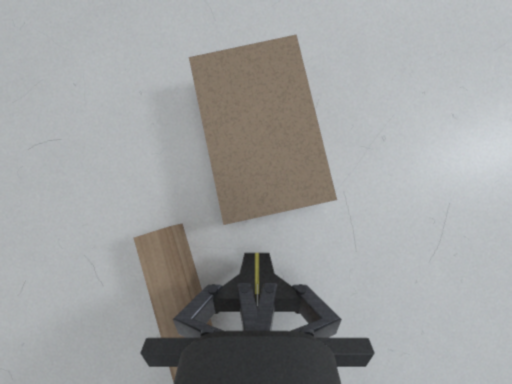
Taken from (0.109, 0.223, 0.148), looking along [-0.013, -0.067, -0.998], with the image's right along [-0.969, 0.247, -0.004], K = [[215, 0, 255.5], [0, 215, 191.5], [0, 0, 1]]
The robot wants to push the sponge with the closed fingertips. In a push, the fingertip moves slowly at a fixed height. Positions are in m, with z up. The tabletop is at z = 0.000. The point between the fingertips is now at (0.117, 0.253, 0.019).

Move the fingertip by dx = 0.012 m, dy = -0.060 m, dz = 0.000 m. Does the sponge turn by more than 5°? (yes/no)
yes

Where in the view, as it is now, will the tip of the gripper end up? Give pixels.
(213, 167)

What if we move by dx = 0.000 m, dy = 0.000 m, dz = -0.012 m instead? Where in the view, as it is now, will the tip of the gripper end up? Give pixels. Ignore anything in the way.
(256, 254)

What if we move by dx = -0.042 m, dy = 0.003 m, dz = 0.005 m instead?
(330, 248)

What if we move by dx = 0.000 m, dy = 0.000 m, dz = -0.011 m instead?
(256, 254)

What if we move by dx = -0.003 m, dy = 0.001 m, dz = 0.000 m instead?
(263, 259)

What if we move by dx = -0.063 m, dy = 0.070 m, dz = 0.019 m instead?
(418, 376)

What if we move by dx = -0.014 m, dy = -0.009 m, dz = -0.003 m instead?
(275, 236)
